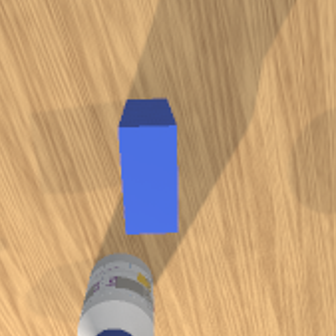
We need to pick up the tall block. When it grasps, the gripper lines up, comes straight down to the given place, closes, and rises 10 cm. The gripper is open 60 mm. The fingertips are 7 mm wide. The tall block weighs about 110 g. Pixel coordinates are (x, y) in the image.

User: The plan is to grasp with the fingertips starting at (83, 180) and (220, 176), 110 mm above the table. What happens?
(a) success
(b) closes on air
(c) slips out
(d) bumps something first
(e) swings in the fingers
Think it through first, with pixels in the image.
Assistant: Way in: clear.
Between the pads: nothing. They close 5 mm short of it.
Answer: b
